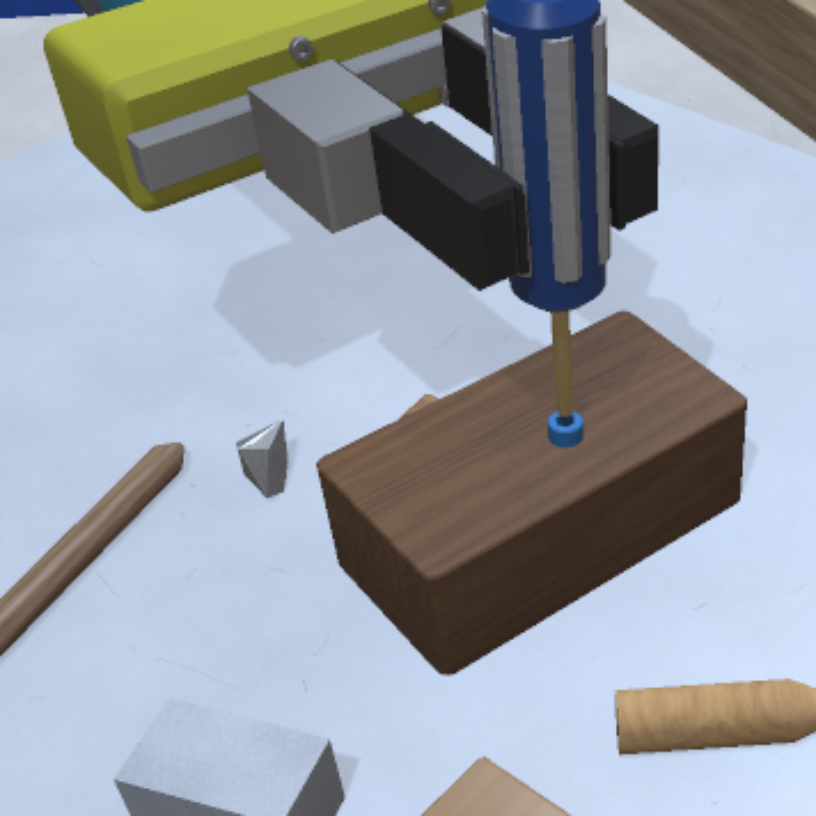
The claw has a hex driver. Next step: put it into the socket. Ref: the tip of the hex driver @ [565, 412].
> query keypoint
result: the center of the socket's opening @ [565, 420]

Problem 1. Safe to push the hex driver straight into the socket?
Yes. It's lined up and straight, so push it straight in.
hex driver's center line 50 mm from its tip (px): [554, 218]
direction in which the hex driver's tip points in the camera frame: [-0.01, 0.71, 0.70]
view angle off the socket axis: 49 deg
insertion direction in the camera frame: [-0.01, 0.71, 0.70]
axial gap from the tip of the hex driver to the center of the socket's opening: 2.3 mm
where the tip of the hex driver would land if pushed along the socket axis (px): [565, 420]
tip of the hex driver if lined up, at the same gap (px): [564, 412]
